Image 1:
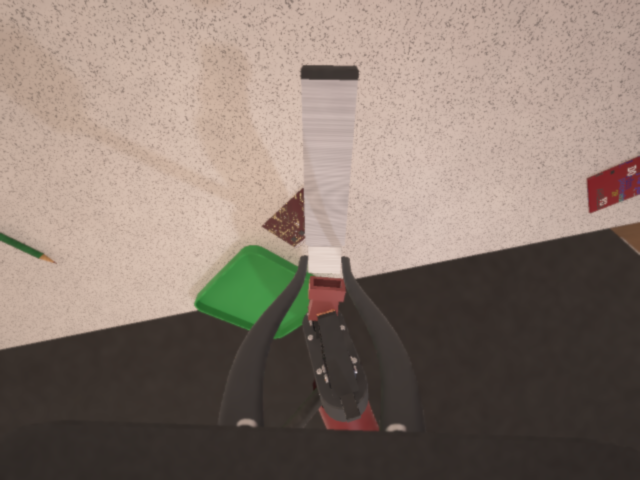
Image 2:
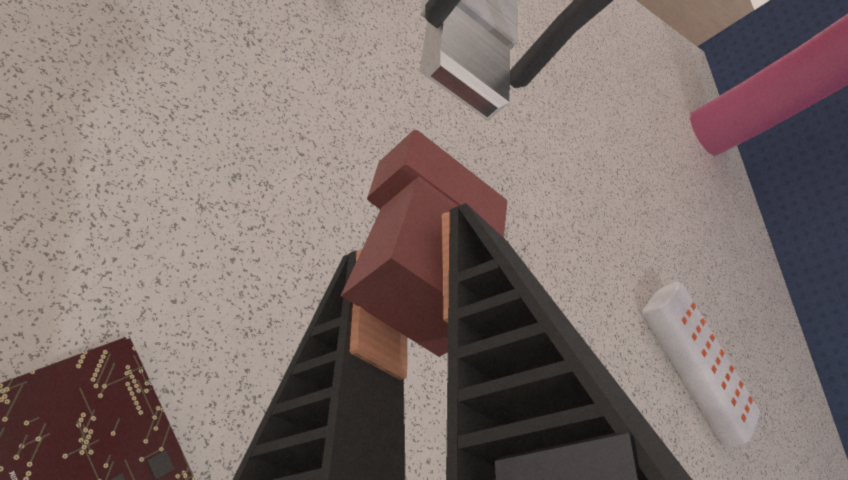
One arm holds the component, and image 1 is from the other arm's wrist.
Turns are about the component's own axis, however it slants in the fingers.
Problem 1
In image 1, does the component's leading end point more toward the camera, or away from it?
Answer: toward

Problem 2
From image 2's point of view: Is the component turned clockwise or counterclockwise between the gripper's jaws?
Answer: counterclockwise

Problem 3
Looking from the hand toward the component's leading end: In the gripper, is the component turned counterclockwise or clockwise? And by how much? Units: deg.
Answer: counterclockwise, 15°

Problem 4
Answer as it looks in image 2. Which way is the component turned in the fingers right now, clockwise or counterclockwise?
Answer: counterclockwise
